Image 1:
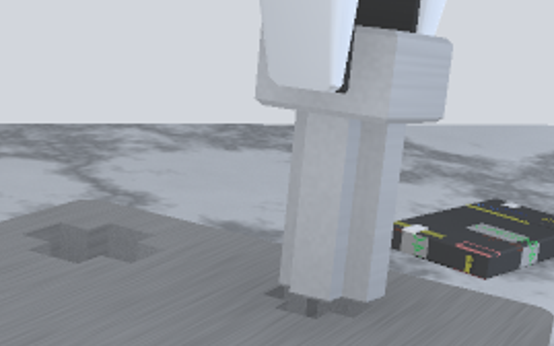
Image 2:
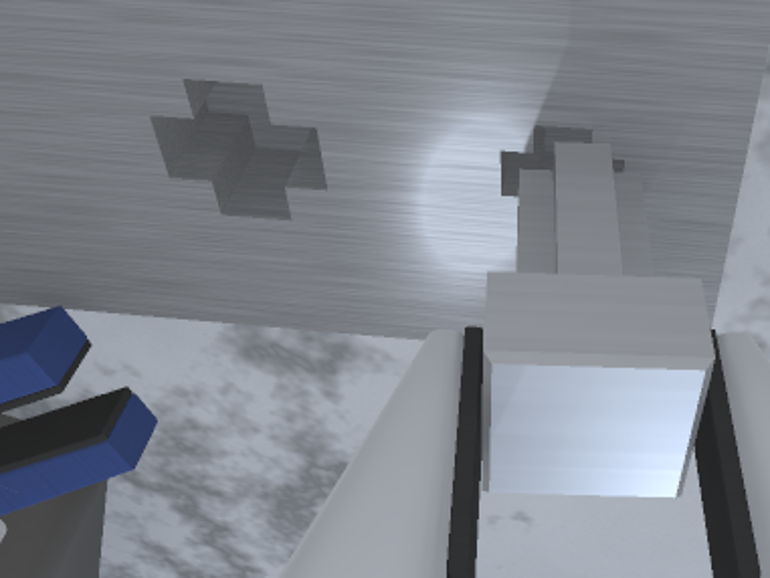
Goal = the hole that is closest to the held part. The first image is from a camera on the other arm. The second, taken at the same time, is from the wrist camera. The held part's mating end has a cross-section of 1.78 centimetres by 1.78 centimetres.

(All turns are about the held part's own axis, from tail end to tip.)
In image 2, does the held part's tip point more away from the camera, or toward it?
Away
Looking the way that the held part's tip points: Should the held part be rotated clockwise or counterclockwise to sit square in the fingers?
Counterclockwise
